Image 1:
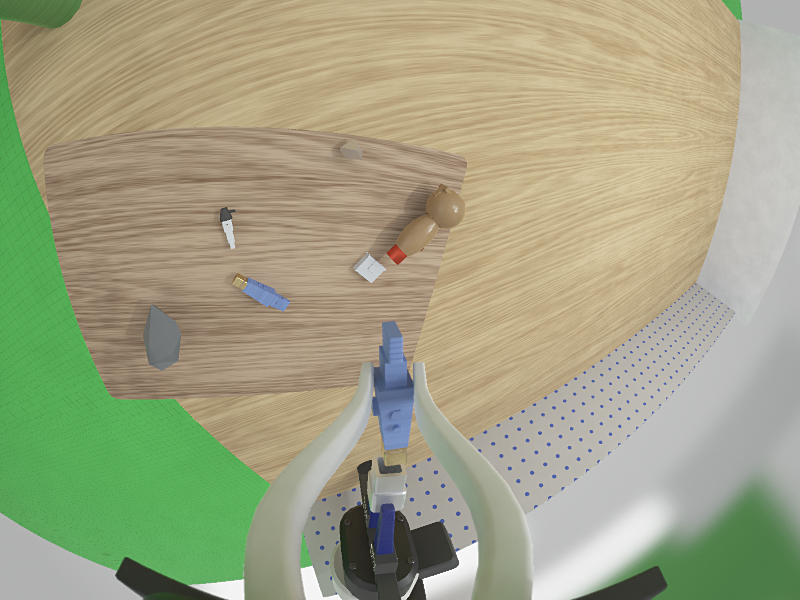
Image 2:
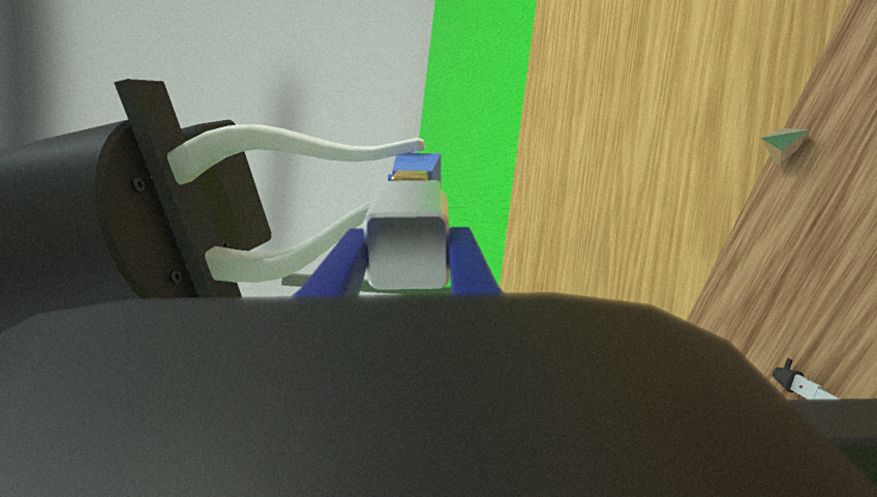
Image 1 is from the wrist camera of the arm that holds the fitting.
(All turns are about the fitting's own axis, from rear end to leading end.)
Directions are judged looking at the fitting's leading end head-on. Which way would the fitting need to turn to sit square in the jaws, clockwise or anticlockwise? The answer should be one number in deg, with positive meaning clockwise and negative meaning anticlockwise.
-12
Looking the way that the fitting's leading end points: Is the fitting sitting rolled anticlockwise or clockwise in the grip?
anticlockwise
